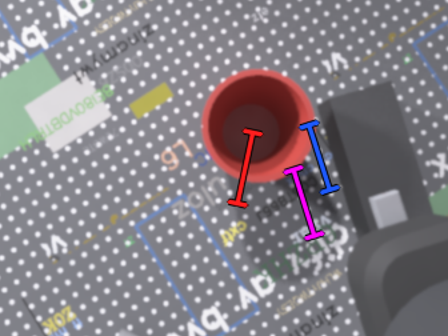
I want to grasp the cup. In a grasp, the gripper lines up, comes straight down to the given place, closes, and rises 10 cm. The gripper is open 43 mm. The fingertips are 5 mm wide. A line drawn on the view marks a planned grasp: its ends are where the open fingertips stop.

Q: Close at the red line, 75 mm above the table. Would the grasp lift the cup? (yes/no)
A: yes
